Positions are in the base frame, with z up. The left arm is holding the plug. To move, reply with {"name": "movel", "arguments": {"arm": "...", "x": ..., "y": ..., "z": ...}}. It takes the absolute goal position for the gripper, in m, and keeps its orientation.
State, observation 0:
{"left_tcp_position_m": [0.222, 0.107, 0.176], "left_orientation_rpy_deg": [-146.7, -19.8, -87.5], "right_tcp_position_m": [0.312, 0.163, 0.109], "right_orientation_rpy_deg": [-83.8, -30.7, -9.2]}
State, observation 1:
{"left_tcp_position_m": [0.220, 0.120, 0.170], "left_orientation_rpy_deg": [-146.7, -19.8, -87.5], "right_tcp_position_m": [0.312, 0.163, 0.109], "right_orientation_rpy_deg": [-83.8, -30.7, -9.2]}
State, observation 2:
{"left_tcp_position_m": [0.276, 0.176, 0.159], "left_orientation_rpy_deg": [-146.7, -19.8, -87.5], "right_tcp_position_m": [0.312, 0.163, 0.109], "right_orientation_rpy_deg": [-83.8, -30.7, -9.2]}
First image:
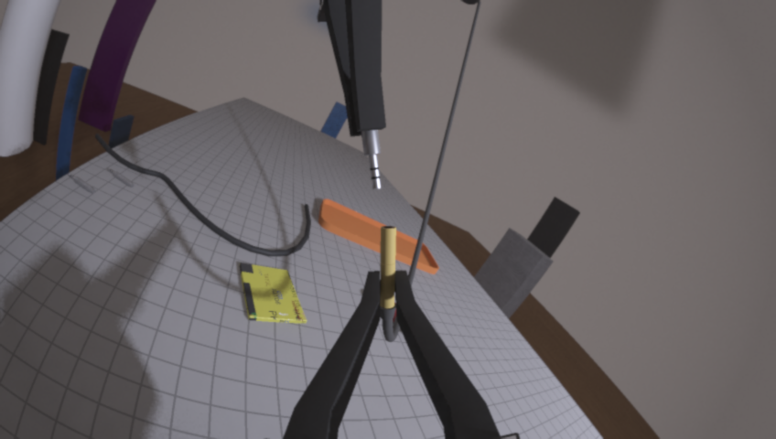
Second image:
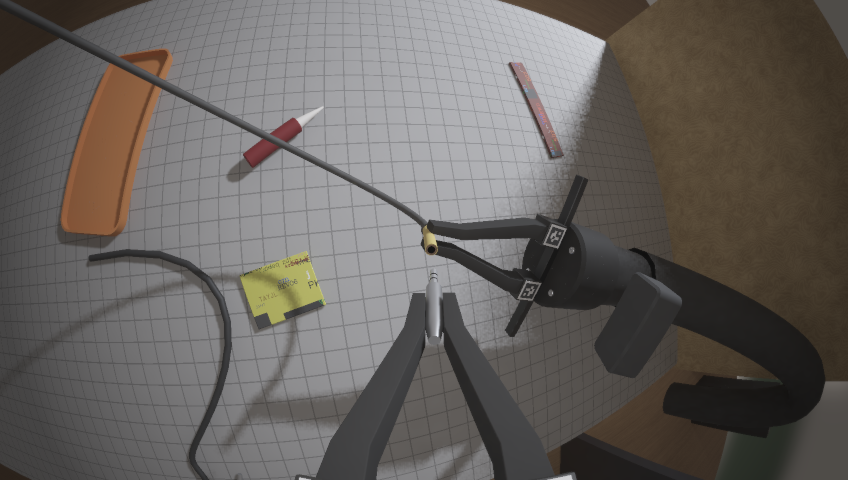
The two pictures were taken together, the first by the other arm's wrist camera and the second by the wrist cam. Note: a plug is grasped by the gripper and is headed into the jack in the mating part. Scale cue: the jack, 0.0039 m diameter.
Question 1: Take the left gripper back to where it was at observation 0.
{"name": "movel", "arguments": {"arm": "left", "x": 0.222, "y": 0.107, "z": 0.176}}
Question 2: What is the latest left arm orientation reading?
[-146.7, -19.8, -87.5]
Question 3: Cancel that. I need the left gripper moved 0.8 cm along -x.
{"name": "movel", "arguments": {"arm": "left", "x": 0.268, "y": 0.176, "z": 0.159}}
